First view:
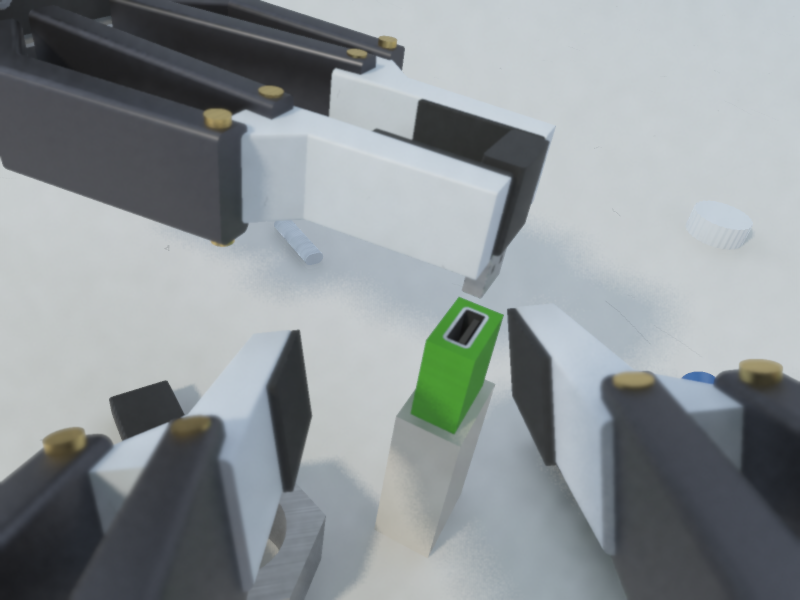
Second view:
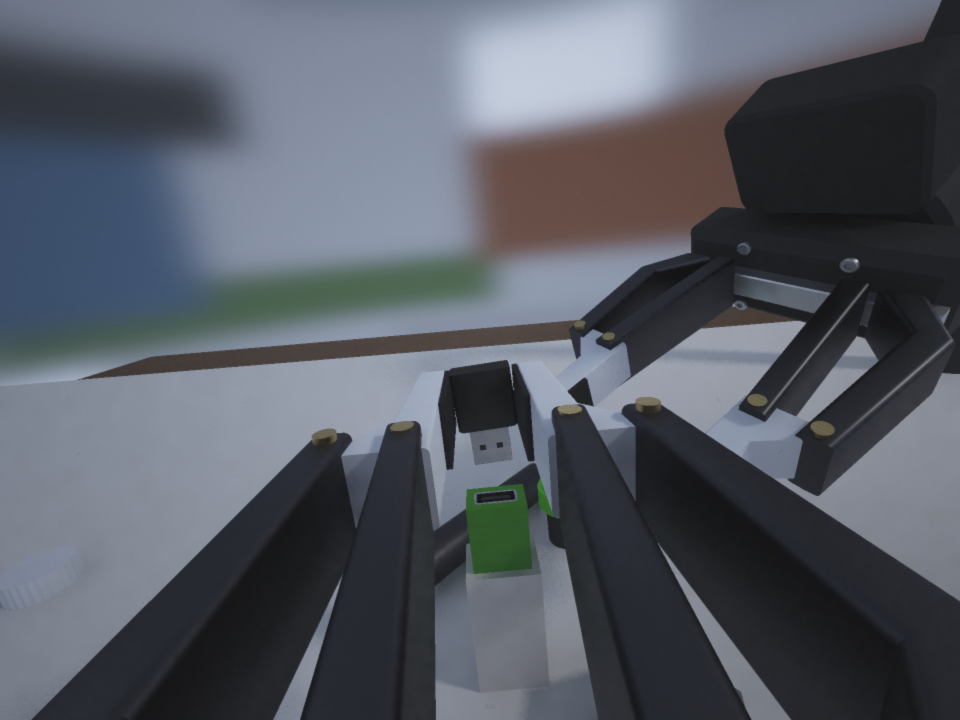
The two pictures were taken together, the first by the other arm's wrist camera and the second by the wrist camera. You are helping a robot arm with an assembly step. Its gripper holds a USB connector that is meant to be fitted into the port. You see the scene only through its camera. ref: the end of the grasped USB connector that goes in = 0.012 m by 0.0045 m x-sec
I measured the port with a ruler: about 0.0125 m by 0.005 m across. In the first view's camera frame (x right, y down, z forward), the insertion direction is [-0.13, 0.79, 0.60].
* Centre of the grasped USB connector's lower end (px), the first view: (480, 282)
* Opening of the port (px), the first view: (466, 327)
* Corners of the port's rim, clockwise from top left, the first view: (466, 308), (486, 316), (466, 346), (445, 337)
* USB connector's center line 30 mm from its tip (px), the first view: (517, 150)
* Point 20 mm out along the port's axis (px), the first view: (485, 253)
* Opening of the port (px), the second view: (495, 496)
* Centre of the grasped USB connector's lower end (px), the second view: (493, 459)
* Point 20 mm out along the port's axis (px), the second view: (489, 440)
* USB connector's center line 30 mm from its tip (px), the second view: (479, 369)
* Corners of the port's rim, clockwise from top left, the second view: (476, 494), (513, 490), (515, 499), (476, 503)
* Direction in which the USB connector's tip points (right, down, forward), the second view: [0.15, 0.96, 0.25]
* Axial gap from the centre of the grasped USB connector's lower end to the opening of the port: 13.2 mm
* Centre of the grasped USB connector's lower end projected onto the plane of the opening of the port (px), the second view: (497, 495)
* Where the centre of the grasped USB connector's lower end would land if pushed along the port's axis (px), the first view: (468, 329)

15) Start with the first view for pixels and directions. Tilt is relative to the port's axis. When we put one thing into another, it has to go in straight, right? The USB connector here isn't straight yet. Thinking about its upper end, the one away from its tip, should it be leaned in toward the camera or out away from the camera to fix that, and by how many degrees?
In toward the camera, 3 degrees.

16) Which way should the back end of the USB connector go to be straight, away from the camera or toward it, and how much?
Toward the camera, 3 degrees.

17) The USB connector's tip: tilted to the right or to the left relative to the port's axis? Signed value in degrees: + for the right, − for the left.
-1

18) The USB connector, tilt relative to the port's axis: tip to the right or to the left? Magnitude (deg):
Left, 1 degree

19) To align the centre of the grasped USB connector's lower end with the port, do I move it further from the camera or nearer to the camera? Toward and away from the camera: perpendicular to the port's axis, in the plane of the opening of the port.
Further

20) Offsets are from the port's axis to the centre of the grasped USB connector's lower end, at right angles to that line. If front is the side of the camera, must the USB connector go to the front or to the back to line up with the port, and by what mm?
To the back, 0.7 mm.
